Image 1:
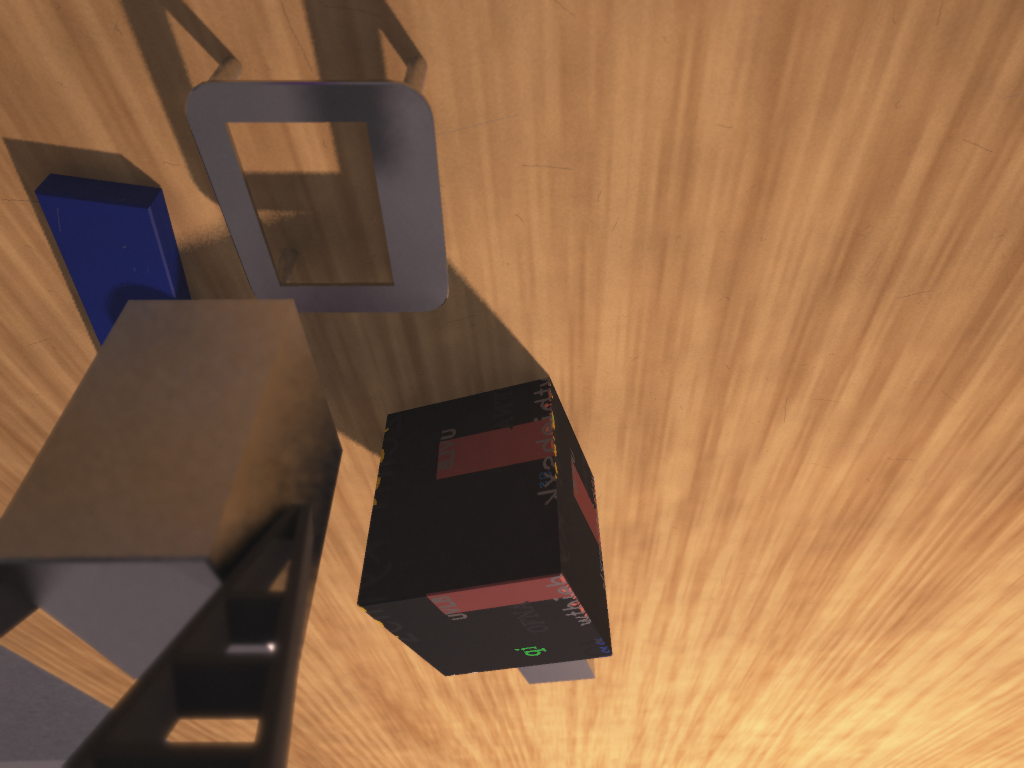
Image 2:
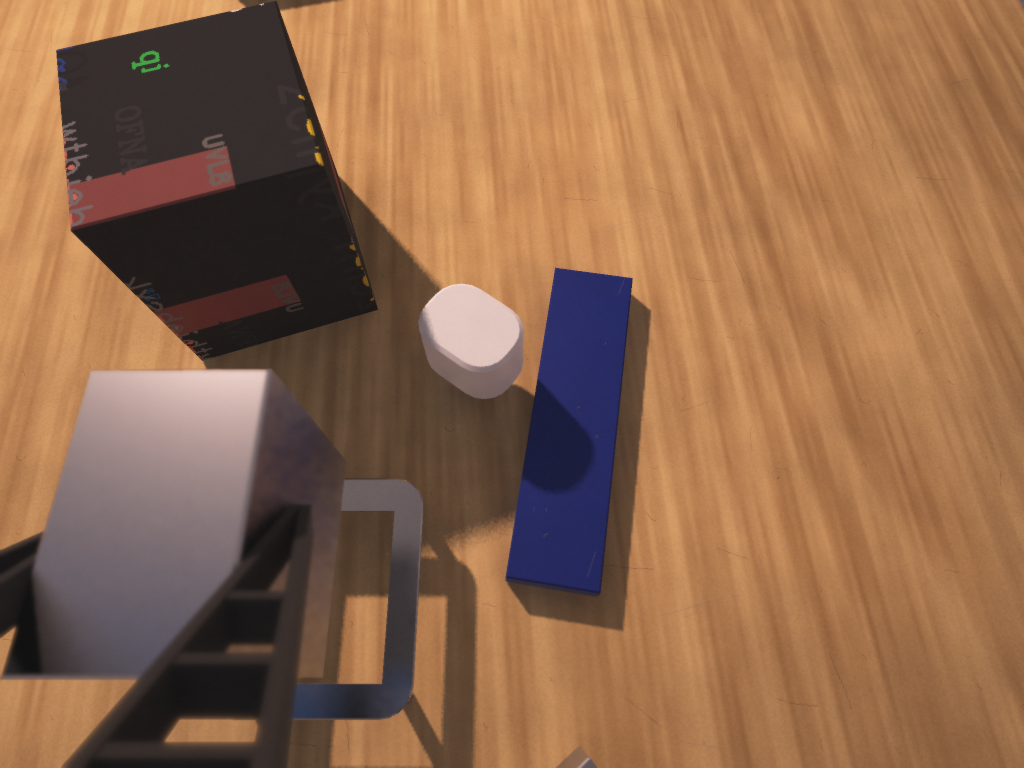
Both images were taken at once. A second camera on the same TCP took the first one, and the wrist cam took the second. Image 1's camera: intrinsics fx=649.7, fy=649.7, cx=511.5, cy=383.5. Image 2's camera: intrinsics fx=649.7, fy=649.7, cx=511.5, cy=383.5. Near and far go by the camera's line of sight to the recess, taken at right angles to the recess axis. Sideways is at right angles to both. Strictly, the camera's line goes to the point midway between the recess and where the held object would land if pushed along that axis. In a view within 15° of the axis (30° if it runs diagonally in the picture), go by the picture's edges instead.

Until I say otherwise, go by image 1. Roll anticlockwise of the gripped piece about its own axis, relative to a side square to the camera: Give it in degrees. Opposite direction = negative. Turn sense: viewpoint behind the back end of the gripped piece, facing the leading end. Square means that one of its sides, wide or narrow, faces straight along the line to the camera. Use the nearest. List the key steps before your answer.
Across its leading end, its midline runs from (180, 383) to (319, 382)
Square to the camera, that would run from (176, 360) to (318, 403)
So it's rolled about 28° anticlockwise
=> +28

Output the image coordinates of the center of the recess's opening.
(318, 212)

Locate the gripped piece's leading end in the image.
(250, 382)

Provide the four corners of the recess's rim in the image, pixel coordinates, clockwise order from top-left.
(224, 122), (366, 122), (394, 286), (279, 286)

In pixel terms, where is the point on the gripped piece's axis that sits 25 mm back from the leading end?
(213, 488)

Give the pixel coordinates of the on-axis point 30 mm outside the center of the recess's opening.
(293, 285)

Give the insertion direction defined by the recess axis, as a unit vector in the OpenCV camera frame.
[0.00, -0.74, 0.67]

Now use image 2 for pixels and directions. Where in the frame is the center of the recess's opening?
(332, 592)

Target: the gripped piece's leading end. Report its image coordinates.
(268, 562)

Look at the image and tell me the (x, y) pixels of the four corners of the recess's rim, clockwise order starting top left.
(288, 511), (394, 510), (381, 683), (264, 683)

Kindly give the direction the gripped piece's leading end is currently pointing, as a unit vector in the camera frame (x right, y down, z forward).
[0.01, 0.41, 0.91]

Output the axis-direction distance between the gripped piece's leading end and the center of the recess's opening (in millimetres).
61.0

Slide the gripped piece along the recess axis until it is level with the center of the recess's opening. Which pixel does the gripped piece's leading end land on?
(338, 593)

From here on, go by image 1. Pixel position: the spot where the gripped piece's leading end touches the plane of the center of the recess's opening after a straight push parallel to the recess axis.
(311, 212)

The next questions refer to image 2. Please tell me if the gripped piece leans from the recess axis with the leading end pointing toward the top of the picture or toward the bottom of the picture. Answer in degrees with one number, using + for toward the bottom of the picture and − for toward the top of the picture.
0
